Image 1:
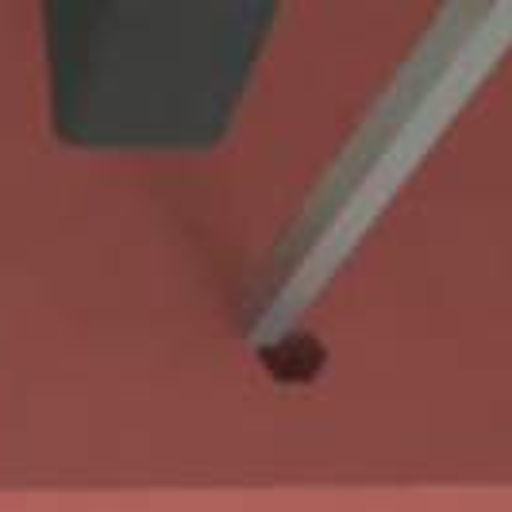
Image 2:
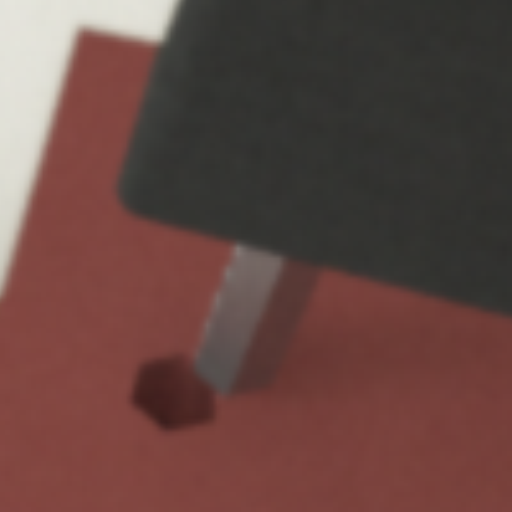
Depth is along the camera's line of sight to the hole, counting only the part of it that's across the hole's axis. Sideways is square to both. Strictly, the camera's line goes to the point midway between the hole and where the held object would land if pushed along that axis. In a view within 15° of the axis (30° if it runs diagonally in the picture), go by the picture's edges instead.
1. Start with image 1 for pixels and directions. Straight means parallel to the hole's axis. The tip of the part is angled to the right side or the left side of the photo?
It is angled to the left side.
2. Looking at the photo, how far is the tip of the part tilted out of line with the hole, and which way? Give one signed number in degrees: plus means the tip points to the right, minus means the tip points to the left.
-6°
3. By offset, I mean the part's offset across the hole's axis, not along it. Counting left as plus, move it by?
-3.5 mm
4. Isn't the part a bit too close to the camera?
No
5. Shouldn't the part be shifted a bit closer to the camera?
Yes
